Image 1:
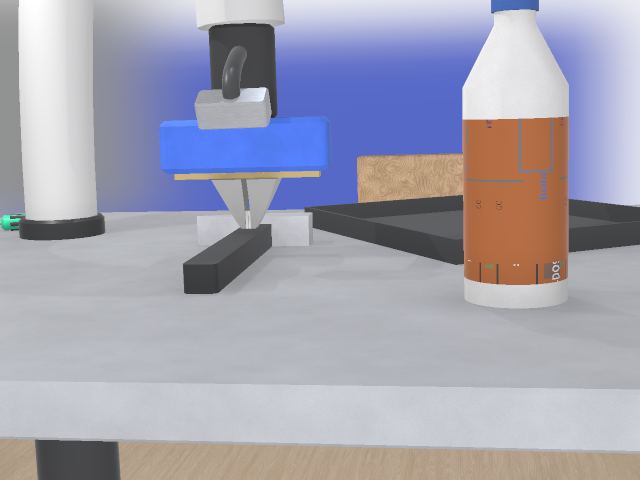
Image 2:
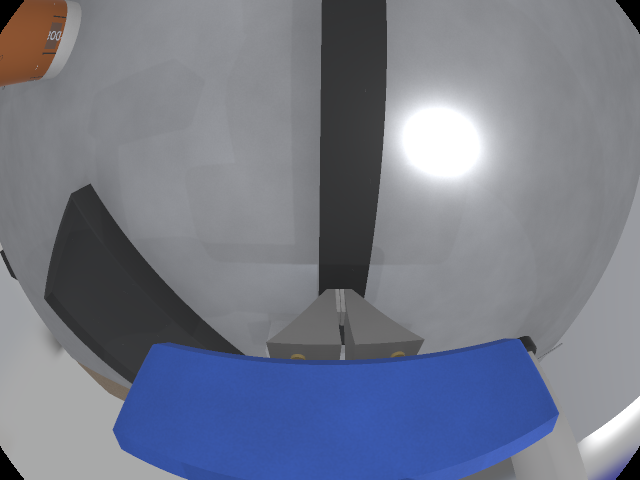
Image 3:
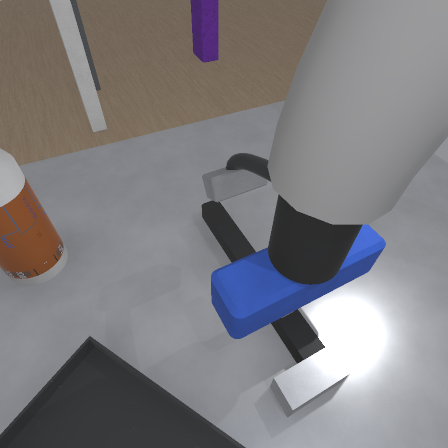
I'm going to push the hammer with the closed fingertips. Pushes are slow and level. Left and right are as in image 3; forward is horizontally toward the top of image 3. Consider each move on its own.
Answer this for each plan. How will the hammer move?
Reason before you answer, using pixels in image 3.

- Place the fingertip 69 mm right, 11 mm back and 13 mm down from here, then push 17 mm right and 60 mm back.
Center of mass: (310, 358)
Path: (350, 327) to (386, 392)
Looking along the push, its line passes 55 mm left of the center of mass.
Pushing on the left turns it clockwise.
Answer: It slides, and turns clockwise by about 45° (seen from above).

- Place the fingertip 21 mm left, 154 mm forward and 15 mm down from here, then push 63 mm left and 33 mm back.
Center of mass: (310, 358)
Path: (252, 210) to (205, 228)
Looking along the push, its line passes 194 mm right of the center of mass.
Pushing on the right turns it counterclockwise.
Answer: It slides, and turns counterclockwise by about 15° (seen from above).

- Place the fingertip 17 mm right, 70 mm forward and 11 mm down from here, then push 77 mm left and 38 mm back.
Center of mass: (310, 358)
Path: (290, 260) to (225, 288)
Looking along the push, its line passes 103 mm right of the center of mass.
Pushing on the right turns it counterclockwise.
Answer: It slides, and turns counterclockwise by about 30° (seen from above).

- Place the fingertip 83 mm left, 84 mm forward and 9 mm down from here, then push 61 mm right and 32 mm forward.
Center of mass: (310, 358)
Path: (205, 248) to (254, 229)
Looking along the push, its line passes 161 mm left of the center of mass.
Pushing on the left turns it clockwise.
Answer: It slides, and turns clockwise by about 20° (seen from above).

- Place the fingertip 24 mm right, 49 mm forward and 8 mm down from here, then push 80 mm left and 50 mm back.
Center of mass: (310, 358)
Path: (298, 274) to (228, 314)
Looking along the push, its line passes 77 mm right of the center of mass.
Pushing on the right turns it counterclockwise.
Answer: It slides, and turns counterclockwise by about 40° (seen from above).
